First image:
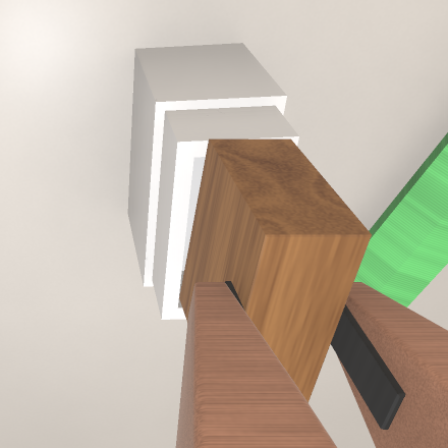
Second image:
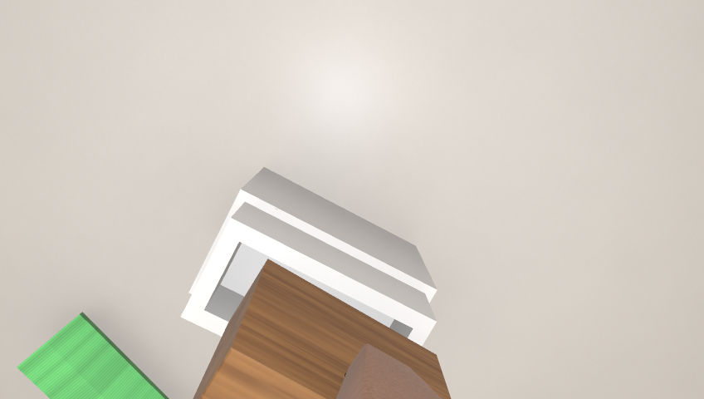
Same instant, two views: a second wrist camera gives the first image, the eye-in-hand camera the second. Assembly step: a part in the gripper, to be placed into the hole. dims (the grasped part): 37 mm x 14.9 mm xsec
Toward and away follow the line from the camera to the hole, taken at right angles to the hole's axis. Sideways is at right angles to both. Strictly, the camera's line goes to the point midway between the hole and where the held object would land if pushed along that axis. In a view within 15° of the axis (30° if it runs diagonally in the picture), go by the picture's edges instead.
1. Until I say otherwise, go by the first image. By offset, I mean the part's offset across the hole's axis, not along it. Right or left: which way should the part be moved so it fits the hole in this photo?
left
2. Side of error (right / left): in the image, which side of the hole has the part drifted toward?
Right
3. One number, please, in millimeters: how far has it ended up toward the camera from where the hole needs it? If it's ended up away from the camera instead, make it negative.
+5 mm
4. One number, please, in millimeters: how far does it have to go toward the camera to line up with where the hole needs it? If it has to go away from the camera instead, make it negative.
-5 mm
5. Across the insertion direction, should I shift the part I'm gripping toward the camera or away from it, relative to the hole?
I should shift it away from the camera.
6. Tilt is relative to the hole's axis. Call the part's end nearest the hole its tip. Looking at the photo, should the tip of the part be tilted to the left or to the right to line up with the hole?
To the right.
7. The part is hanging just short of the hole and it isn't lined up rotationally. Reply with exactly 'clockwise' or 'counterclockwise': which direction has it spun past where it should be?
clockwise
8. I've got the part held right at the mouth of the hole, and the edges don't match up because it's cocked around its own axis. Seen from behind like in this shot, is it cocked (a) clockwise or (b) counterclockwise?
a
